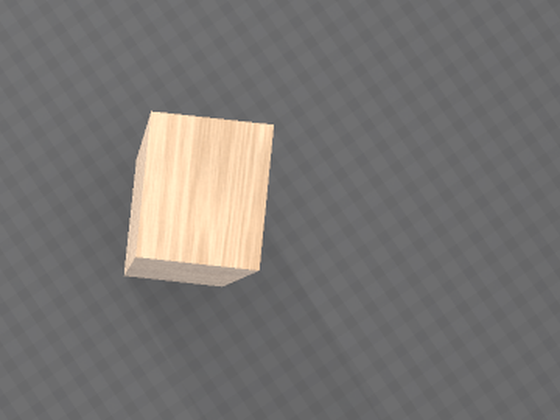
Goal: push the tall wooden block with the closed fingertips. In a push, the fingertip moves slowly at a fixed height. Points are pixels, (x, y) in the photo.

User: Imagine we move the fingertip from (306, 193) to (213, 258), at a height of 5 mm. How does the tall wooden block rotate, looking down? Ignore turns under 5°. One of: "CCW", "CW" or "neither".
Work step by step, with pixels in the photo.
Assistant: In the photo, it goes mostly left.
The center of mass is at (190, 208). Projected to the push's height, it's at (180, 221).
The push's line passes below the center of mass.
Pushing left, below the center of mass, turns it clockwise.
Answer: CW
